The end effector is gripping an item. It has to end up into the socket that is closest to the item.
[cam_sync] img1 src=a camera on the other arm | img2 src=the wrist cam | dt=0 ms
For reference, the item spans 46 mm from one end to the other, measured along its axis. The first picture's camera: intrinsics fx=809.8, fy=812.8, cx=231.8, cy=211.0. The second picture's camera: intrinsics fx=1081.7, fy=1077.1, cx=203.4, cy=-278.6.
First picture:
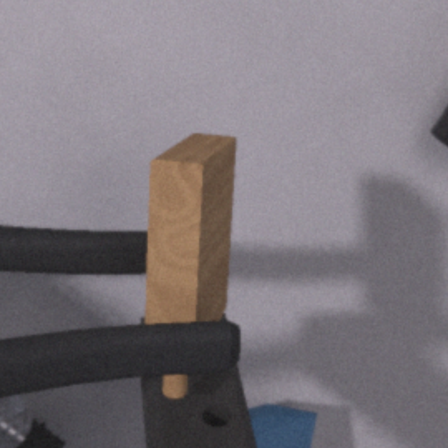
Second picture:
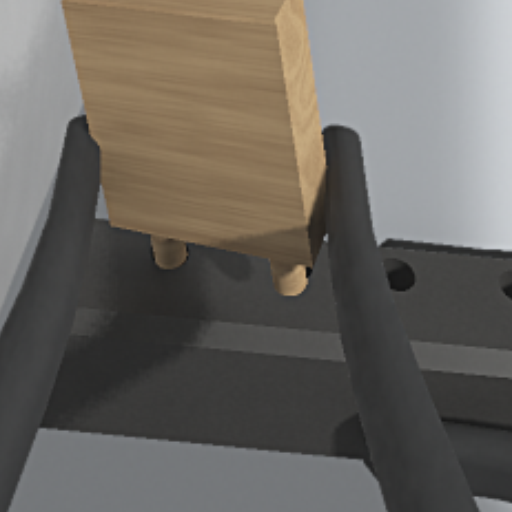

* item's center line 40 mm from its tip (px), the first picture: [195, 177]
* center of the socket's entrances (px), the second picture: [231, 257]

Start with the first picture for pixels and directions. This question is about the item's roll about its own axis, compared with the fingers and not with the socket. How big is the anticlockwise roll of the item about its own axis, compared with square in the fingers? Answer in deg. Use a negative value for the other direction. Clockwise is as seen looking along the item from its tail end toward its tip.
-21.0
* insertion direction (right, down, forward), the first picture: [-0.05, 0.87, 0.50]
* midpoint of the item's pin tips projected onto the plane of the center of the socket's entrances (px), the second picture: [227, 286]
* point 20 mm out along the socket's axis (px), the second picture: [246, 150]
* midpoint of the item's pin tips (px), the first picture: [186, 374]

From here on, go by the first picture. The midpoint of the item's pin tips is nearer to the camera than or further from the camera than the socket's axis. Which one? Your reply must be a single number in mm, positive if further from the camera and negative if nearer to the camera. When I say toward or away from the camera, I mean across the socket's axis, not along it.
-0.2
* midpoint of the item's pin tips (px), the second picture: [229, 272]

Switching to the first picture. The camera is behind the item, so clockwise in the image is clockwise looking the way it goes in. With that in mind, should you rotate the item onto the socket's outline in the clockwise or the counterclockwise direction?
Rotate it in the counterclockwise direction.

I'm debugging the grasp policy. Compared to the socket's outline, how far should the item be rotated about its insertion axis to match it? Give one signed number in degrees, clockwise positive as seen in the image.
-20.8°
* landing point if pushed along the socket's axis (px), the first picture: [186, 384]

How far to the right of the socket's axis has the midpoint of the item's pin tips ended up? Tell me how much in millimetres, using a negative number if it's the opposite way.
-4.9

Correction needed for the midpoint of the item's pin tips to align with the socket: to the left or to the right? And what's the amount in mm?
right, 4.9 mm

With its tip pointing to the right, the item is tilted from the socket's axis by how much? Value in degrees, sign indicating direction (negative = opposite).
-0.9

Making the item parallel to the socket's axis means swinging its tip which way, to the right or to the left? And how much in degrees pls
right, 0.9°
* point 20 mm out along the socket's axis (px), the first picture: [214, 303]
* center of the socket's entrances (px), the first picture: [210, 384]
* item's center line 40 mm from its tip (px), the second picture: [185, 28]
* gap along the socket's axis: 2.7 mm

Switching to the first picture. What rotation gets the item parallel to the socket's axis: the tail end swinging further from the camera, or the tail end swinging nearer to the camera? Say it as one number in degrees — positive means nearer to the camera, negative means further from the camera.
14.4

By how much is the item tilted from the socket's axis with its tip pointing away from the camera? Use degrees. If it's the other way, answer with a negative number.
-14.4
